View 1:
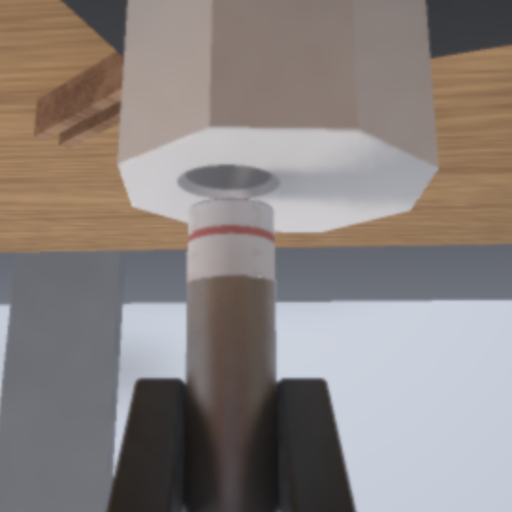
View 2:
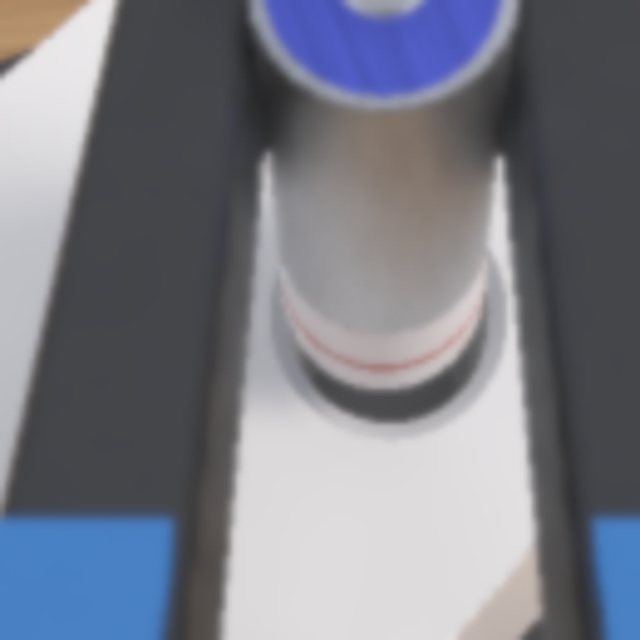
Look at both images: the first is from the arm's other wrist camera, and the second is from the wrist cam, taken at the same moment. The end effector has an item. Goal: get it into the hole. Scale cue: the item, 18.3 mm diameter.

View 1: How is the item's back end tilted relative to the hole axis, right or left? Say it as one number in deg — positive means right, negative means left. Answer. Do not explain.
1
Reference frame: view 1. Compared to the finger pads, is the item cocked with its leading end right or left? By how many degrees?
0°
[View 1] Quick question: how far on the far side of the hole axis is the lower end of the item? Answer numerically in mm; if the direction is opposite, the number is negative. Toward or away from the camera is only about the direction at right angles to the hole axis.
0.6
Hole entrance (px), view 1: x=228, y=183
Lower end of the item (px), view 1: x=231, y=210
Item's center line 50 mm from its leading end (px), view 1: x=231, y=457
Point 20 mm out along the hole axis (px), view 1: x=227, y=274
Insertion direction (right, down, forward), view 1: [0.01, -0.94, 0.34]
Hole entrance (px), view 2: x=389, y=311
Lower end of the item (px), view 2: x=383, y=284
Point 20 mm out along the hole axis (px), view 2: x=392, y=238
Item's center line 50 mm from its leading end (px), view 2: x=383, y=66
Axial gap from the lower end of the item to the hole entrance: 6.0 mm
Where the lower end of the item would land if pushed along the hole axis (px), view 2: x=382, y=304
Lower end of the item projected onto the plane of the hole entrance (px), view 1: x=231, y=184
